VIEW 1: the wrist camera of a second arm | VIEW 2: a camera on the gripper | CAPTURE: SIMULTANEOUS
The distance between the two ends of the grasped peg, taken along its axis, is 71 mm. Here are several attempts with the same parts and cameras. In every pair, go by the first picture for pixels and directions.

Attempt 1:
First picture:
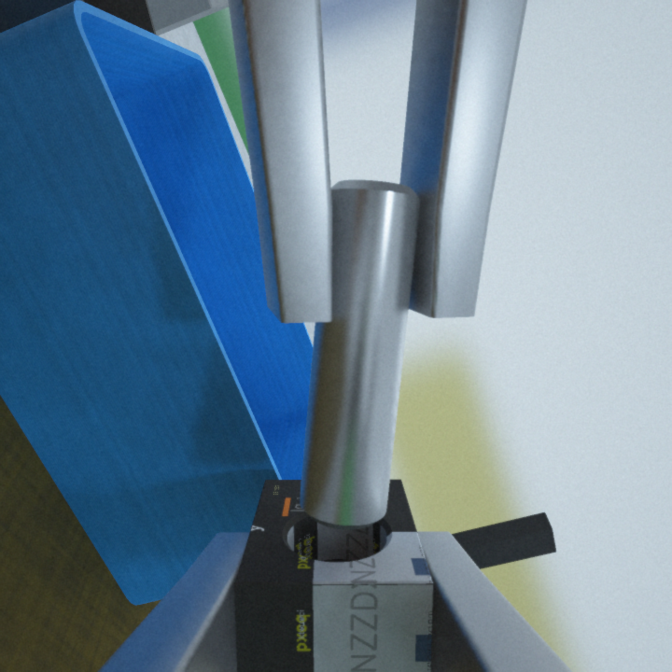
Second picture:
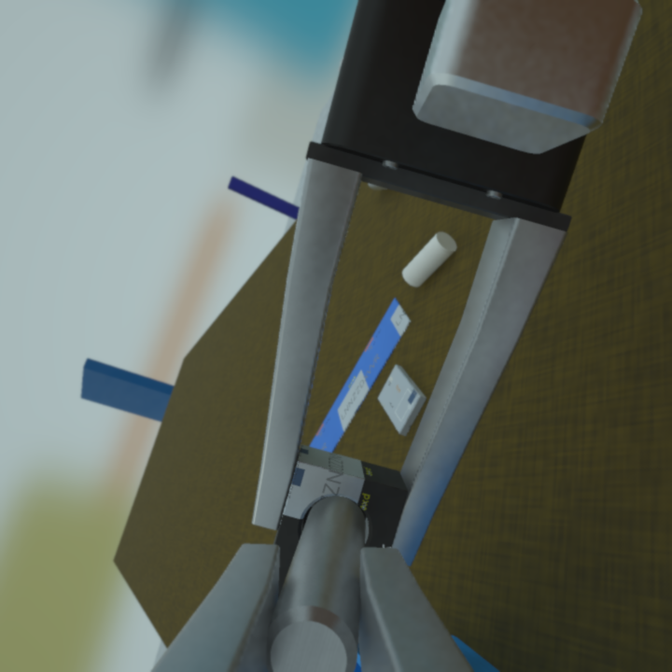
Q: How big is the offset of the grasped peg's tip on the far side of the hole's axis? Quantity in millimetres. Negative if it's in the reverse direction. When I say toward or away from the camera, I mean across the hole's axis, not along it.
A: -5.5
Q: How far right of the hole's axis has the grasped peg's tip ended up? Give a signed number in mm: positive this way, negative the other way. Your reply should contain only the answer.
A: 1.1
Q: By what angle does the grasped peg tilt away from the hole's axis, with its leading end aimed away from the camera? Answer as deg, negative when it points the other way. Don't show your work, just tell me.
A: -1
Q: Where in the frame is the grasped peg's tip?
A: (342, 512)
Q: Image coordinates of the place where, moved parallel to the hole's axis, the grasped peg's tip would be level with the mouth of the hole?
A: (342, 543)
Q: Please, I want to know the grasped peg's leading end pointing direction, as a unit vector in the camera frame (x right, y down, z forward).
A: [-0.09, 0.99, 0.13]

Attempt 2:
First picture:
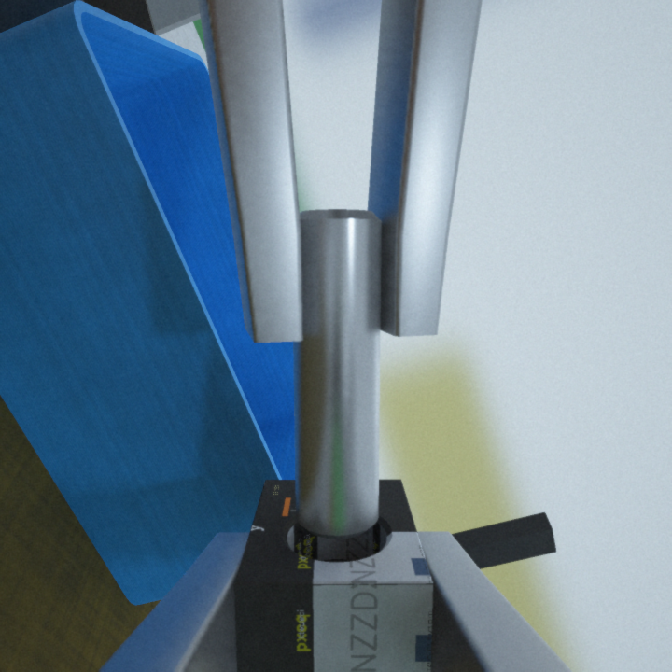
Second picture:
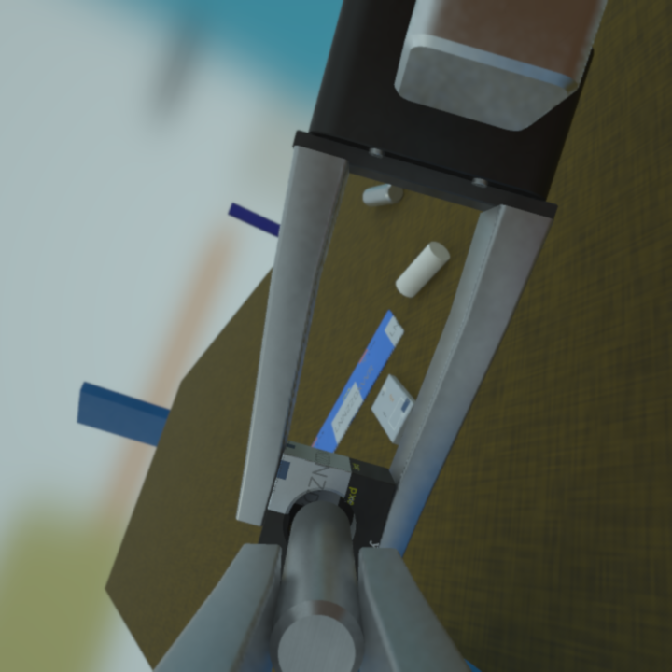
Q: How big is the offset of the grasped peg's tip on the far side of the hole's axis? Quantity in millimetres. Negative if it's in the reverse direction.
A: 0.0
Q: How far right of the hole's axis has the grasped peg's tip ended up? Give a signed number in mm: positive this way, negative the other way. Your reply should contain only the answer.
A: 0.0
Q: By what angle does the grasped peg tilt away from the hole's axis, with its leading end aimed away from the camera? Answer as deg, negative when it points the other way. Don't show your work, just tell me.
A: 0
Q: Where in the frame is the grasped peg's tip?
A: (337, 522)
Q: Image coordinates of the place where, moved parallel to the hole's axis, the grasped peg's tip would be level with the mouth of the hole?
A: (337, 531)
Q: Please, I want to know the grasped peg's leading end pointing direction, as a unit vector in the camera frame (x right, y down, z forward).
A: [0.00, 0.99, 0.15]
